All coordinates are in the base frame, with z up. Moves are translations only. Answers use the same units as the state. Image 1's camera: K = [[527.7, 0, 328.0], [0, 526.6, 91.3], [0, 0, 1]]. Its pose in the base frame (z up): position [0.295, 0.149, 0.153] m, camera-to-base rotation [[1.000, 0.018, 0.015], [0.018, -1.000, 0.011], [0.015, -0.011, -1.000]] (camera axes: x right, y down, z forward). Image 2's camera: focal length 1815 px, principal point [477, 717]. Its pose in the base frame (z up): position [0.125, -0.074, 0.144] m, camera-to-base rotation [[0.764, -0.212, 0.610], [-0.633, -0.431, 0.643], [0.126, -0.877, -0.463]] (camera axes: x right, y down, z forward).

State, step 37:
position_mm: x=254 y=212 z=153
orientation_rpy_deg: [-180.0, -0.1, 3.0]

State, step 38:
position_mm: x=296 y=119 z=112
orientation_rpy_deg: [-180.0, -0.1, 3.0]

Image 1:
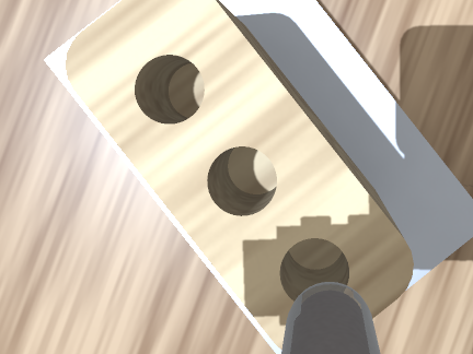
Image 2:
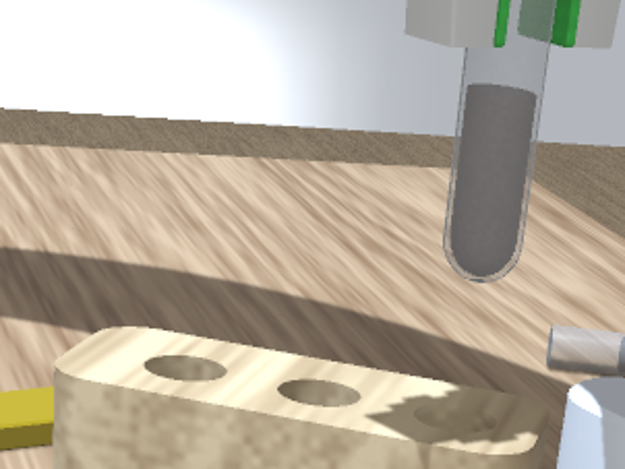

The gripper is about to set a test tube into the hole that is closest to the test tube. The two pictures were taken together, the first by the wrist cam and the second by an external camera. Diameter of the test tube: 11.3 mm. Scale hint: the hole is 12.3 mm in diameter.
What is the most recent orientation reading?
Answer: [-180.0, -0.1, 3.0]
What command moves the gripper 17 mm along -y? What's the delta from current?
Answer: x=0 y=-17 z=0
